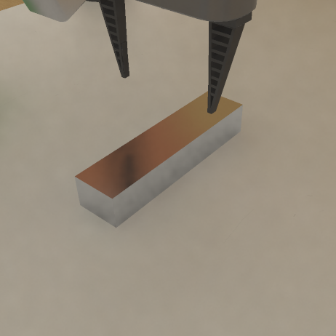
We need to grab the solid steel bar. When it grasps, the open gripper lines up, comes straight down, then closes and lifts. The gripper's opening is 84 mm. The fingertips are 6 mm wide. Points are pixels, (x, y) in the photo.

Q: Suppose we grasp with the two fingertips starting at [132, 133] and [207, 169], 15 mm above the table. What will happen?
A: It's held firmly, and lifts cleanly.
